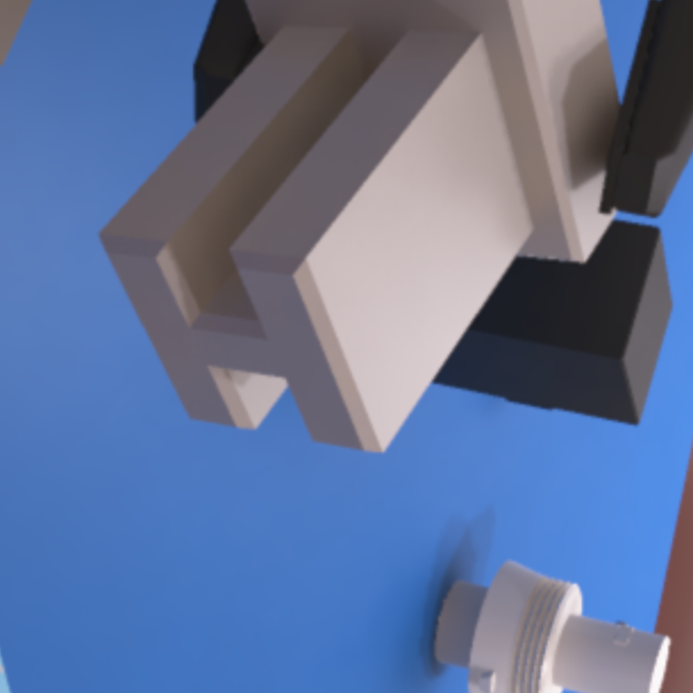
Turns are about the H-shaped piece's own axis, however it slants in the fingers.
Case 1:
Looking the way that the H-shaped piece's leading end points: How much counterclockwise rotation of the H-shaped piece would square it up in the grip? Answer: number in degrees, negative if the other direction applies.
+19.3
